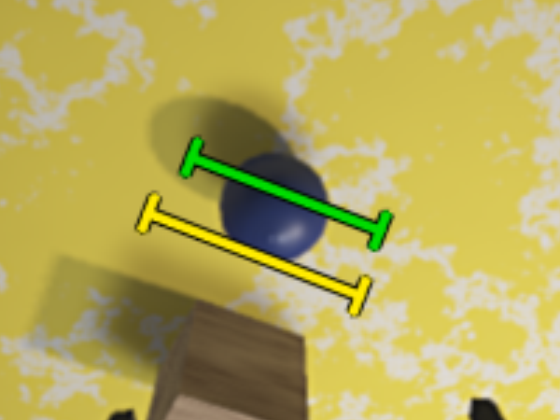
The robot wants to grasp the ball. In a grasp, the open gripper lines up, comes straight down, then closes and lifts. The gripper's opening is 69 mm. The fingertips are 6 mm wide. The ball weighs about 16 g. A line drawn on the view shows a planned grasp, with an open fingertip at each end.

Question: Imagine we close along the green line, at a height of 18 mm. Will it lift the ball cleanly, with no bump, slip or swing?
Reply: Yes
